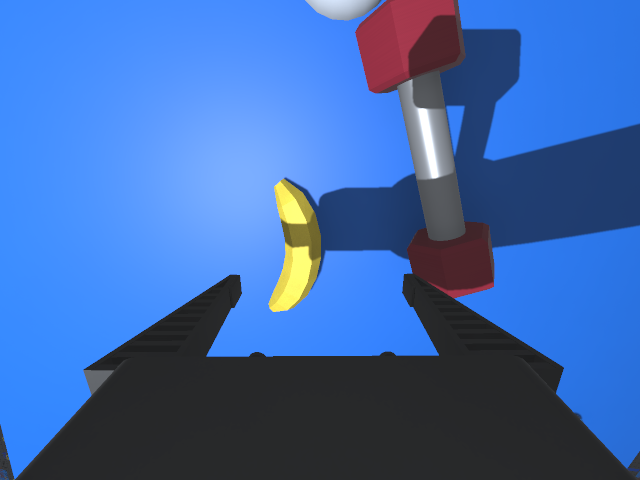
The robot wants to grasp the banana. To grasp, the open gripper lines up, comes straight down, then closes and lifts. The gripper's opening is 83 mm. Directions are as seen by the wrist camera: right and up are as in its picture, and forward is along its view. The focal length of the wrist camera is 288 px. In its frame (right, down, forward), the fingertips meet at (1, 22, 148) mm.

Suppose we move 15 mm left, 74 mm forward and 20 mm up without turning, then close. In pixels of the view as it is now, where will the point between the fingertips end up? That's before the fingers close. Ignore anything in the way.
(301, 243)

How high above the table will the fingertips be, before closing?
7 mm

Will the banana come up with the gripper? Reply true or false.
true

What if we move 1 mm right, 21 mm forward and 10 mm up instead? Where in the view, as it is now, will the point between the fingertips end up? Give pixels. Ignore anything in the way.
(322, 261)

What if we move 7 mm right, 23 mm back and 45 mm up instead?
(337, 187)

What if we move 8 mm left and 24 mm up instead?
(305, 237)

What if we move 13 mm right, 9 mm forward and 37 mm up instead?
(346, 213)

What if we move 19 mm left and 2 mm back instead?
(284, 284)

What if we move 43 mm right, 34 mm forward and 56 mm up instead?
(389, 186)

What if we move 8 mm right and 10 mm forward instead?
(336, 280)
